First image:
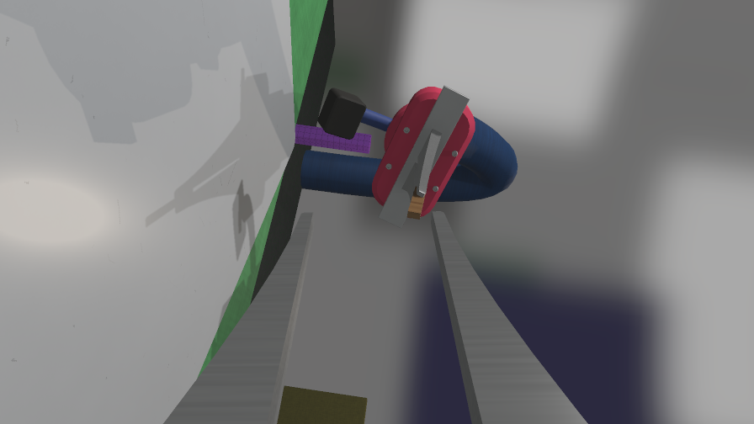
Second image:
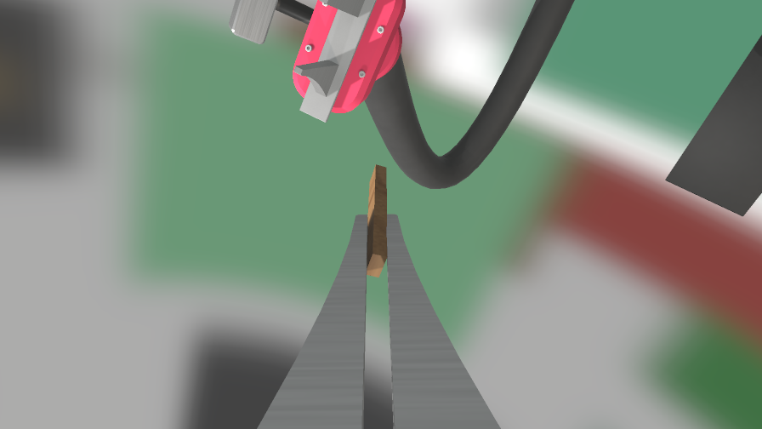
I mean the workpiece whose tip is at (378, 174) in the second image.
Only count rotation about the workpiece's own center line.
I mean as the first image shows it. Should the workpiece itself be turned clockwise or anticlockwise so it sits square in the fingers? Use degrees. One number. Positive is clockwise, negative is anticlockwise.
+17
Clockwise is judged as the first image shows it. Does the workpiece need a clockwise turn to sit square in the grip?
Yes
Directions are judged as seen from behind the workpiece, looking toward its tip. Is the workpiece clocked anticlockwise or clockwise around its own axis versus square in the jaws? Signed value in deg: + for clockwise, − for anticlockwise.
+17
